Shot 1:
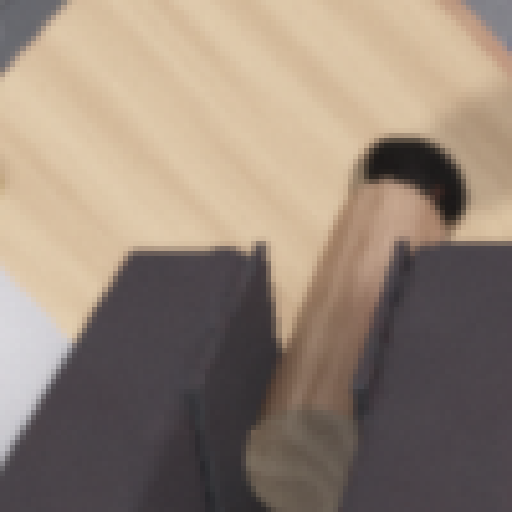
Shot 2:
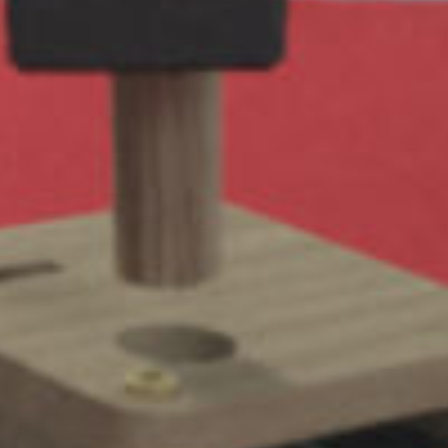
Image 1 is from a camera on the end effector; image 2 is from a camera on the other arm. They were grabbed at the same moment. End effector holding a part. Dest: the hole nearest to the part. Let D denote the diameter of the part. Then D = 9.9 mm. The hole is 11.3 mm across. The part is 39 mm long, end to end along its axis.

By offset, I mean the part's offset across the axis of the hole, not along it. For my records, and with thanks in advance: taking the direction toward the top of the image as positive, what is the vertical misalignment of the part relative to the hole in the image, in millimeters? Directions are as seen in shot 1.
-1.3 mm
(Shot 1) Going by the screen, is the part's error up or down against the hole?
The error is down on the screen.
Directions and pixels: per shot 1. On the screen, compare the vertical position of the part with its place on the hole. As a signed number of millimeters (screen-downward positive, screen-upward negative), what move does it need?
-1.3 mm
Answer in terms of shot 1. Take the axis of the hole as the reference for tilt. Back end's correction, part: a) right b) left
b
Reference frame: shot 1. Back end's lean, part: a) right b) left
a
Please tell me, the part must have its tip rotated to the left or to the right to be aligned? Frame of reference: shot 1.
To the right.
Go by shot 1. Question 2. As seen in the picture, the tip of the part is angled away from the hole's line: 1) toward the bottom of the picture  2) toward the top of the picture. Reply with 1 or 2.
2
